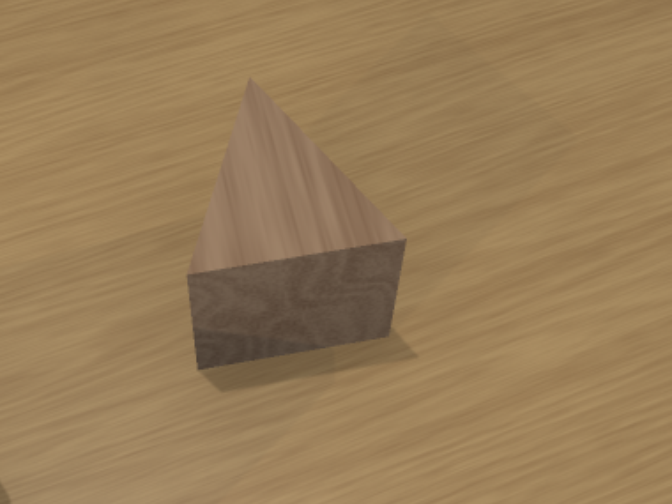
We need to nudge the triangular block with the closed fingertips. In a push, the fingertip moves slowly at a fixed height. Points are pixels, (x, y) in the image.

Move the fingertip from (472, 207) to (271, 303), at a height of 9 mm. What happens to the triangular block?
It slides, and turns clockwise by about 55° (seen from above).
